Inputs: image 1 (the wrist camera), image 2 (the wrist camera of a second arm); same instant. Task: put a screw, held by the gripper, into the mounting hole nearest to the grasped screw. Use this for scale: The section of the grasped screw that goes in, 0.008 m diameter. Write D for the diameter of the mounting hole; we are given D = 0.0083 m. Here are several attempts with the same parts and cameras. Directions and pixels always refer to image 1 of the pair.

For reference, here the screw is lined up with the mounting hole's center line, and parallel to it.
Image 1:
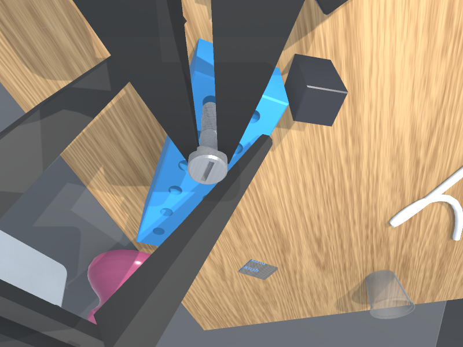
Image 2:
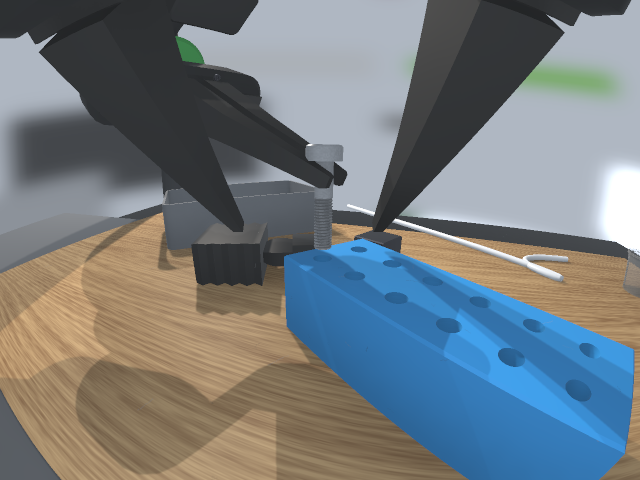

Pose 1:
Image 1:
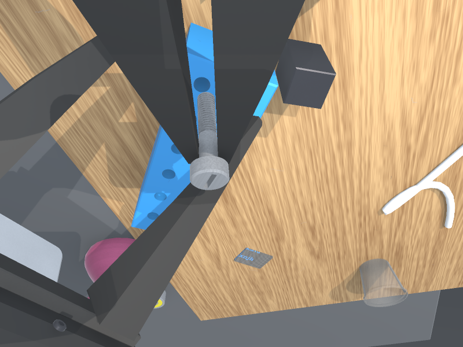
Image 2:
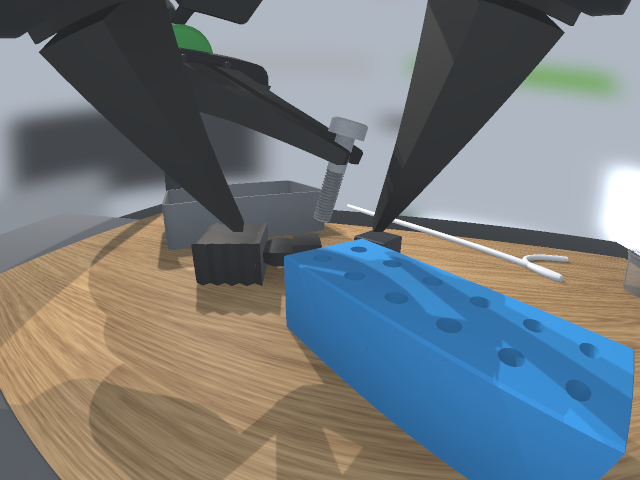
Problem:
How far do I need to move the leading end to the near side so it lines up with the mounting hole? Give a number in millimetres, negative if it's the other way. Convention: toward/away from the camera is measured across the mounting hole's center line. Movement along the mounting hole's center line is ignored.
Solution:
-3

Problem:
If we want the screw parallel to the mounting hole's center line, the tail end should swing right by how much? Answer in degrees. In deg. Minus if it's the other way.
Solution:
-5

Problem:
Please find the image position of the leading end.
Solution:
(205, 97)

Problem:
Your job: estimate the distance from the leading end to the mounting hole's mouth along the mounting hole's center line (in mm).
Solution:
17 mm

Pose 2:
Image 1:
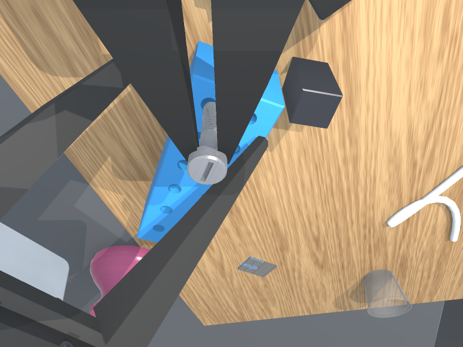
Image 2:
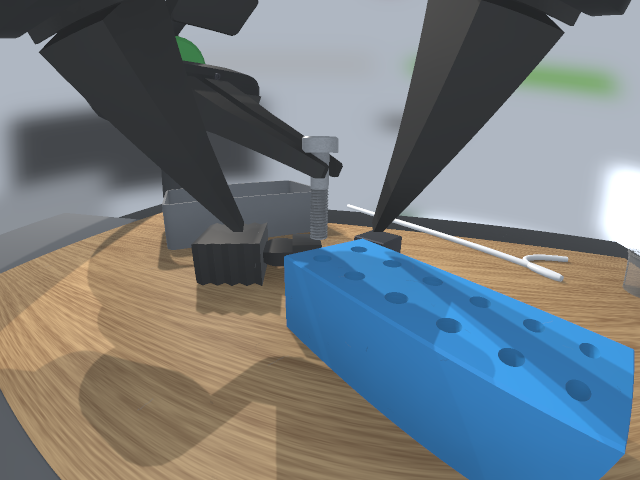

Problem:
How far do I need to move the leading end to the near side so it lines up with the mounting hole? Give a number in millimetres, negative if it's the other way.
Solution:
-4

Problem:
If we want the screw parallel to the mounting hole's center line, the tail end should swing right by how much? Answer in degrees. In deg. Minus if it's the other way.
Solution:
0

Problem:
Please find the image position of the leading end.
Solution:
(211, 108)

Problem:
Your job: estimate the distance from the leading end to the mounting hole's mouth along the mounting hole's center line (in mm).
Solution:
9 mm
